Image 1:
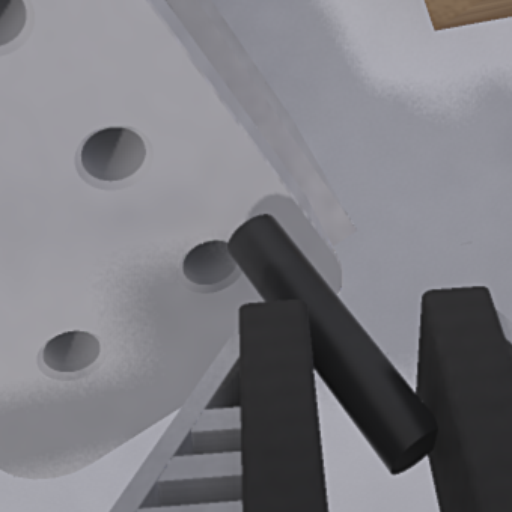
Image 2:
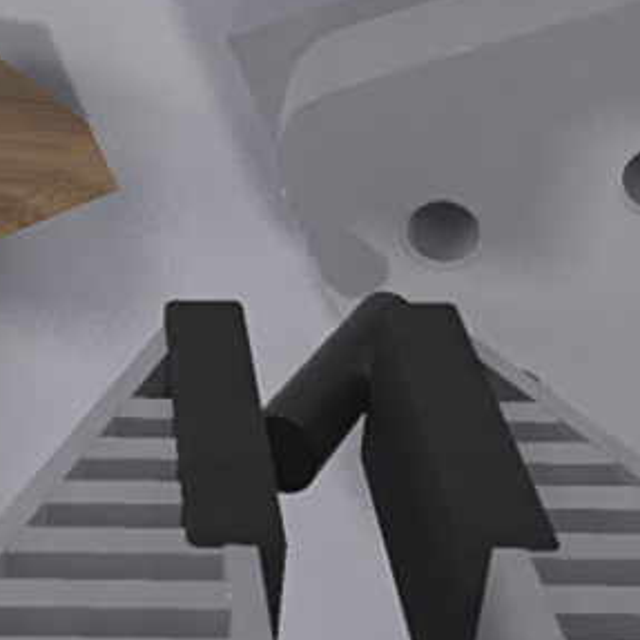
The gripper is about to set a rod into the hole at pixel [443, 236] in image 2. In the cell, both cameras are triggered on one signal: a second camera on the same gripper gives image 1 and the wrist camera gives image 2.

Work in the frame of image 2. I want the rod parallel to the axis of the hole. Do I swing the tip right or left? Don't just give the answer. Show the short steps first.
Tip at (388, 323)
20 mm back along its center line: (318, 407)
If it were straight, that would be at (380, 470)
The difference has a component of 63.2 px left
At about 12.46 px/mm, that's 63.2 / 12.46 = 5.1 mm
Its tail end leans asin(5.1 / 20) = 15° that way, so its tip points right
So: Left

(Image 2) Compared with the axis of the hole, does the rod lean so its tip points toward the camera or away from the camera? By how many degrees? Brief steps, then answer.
Tip at (388, 323)
20 mm back along its center line: (318, 407)
If it were straight, that would be at (380, 470)
The difference has a component of 46.2 px toward the camera
At about 9.5 px/mm, that's 46.2 / 9.5 = 4.9 mm
Its tail end leans asin(4.9 / 20) = 14° that way, so its tip points away from the camera
So: Away, 14 degrees

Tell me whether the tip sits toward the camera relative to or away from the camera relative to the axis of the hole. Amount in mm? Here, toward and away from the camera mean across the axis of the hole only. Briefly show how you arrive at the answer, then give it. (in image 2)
Image 2: tip at (388, 323), hole at (443, 236)
Image 1: tip at (252, 235), hole at (212, 266)
Let g be the gap along the axis, d the offset away from image 2's camera, and s the offset to the right in image 2
s ≈ -4.9 mm
In image 2 it looks 8.4 mm out along the axis: 0.54 g + 0.84 d + 0.03 s = 8.4
In image 1 it looks -1.7 mm out along the axis: 0.68 g - 0.74 d - 0.04 s = -1.7
Solving: g = 4.9 mm, d = 7.0 mm
So: Away, 7.0 mm
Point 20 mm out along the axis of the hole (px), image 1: (256, 394)
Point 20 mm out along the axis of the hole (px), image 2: (444, 368)
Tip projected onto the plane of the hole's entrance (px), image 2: (389, 293)
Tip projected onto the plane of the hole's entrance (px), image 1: (241, 209)

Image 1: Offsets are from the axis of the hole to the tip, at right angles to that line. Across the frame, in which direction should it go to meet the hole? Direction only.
left

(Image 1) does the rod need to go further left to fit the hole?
yes
